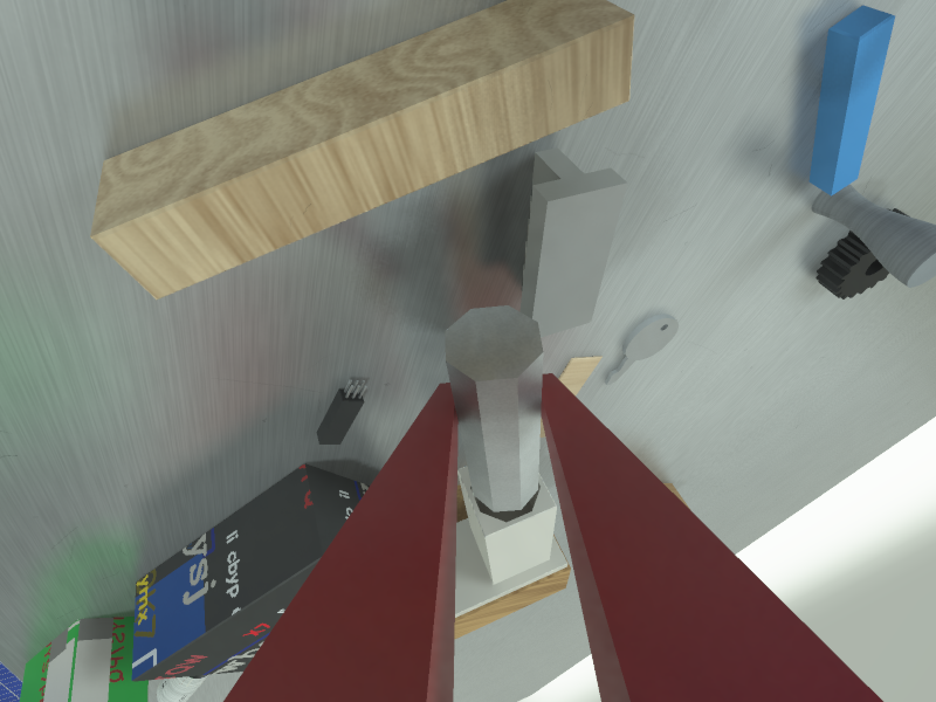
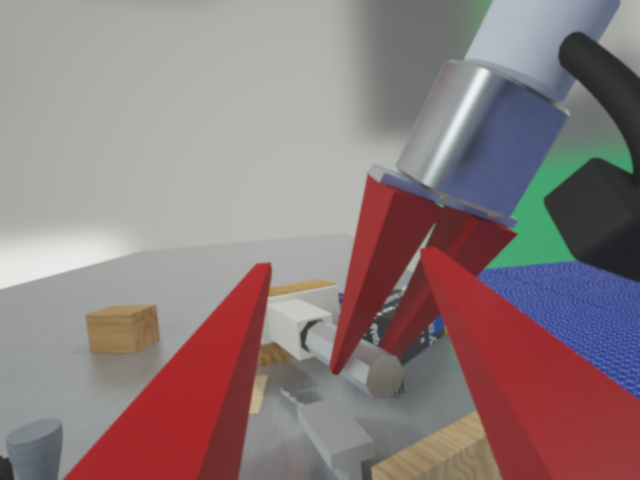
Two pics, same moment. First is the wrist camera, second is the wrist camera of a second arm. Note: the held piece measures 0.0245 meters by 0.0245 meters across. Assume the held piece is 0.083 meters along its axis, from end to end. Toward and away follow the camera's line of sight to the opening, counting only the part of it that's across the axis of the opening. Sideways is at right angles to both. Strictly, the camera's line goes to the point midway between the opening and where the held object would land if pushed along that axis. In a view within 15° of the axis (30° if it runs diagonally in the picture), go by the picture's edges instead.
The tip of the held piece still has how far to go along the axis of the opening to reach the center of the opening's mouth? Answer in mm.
8.9 mm

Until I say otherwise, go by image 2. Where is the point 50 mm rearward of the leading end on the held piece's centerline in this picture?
[355, 359]

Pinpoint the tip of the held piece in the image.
[321, 338]

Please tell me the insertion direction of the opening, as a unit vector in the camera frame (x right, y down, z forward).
[-0.44, -0.02, 0.90]

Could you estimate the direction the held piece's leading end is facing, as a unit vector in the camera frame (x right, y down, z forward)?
[-0.44, -0.03, 0.90]

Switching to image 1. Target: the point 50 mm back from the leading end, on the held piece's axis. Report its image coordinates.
[498, 409]

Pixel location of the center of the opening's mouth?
[505, 487]

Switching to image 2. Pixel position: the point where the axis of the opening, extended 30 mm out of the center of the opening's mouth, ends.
[334, 347]

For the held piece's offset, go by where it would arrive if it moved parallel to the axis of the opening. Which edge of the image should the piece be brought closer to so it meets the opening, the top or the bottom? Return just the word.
bottom

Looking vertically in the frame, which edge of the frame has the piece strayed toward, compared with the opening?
The top edge

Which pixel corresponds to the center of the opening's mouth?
[315, 336]

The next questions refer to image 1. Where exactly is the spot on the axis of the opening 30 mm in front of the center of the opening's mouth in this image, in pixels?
[502, 452]

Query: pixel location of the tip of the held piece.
[504, 479]

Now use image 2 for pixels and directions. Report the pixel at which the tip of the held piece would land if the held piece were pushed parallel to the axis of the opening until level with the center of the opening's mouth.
[316, 335]

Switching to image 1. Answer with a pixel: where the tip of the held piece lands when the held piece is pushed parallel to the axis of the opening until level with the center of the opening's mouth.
[505, 489]

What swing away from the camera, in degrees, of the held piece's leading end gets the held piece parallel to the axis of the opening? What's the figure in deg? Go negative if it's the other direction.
0.6
